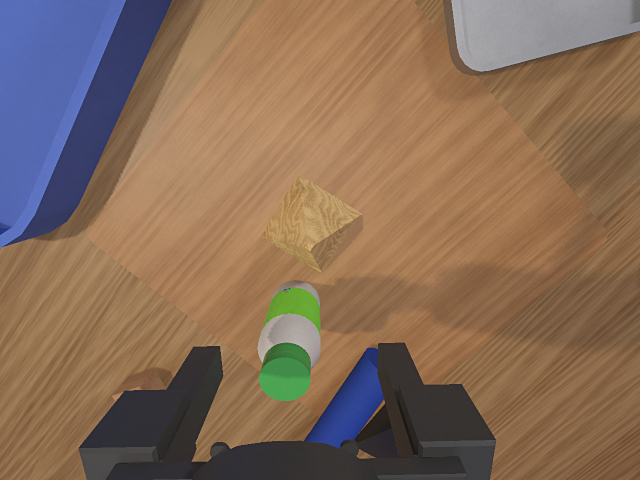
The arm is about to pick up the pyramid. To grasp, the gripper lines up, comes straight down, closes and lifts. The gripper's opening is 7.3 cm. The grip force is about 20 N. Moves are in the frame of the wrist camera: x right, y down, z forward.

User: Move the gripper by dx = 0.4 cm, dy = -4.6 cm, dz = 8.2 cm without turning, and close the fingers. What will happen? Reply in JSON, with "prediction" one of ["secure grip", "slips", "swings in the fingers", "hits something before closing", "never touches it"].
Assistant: {"prediction": "slips"}
